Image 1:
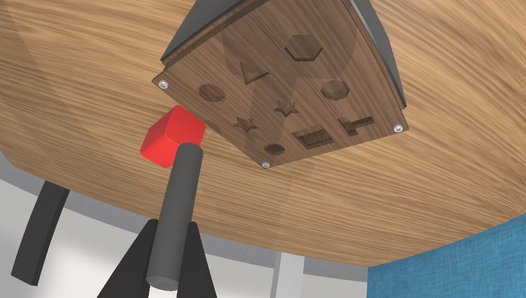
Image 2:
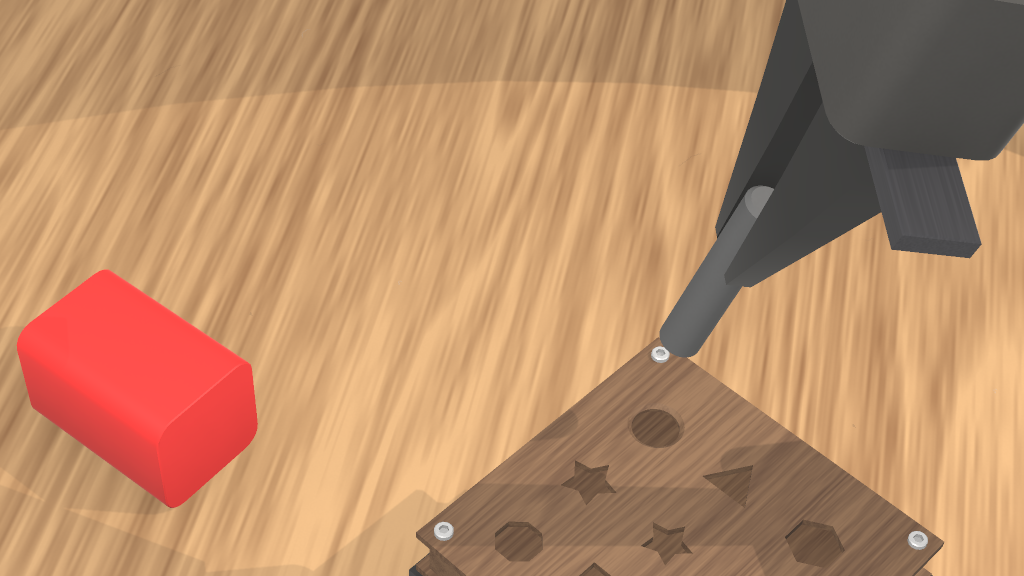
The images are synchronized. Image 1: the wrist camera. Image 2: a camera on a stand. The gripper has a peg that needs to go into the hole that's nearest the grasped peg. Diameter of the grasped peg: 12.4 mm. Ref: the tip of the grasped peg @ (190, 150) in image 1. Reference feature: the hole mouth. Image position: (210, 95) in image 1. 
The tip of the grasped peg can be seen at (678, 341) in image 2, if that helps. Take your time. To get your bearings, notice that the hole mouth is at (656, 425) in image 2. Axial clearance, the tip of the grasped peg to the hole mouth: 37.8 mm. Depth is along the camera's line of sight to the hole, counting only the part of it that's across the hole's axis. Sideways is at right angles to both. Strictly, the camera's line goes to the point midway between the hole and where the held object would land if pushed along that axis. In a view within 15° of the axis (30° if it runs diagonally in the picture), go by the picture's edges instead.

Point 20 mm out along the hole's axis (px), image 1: (201, 123)
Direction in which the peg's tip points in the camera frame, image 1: [0.01, -0.70, 0.71]
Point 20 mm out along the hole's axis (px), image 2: (663, 382)
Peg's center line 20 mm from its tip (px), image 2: (704, 301)
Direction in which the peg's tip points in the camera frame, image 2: [-0.28, 0.57, 0.77]
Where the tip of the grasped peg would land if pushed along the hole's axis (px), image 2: (664, 424)
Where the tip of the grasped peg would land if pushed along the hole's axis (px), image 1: (210, 91)
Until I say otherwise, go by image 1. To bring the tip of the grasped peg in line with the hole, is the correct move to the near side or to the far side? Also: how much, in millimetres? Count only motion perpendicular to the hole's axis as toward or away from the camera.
2.4 mm to the far side
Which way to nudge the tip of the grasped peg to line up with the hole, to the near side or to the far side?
Far side
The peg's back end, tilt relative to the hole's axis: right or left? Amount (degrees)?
3° right
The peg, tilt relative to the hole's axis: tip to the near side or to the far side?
Far side
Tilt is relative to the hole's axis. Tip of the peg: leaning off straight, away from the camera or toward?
Away
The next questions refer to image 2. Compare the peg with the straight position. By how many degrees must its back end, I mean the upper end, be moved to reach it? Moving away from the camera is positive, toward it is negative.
+4°
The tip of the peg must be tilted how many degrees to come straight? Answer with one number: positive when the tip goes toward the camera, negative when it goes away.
+4°
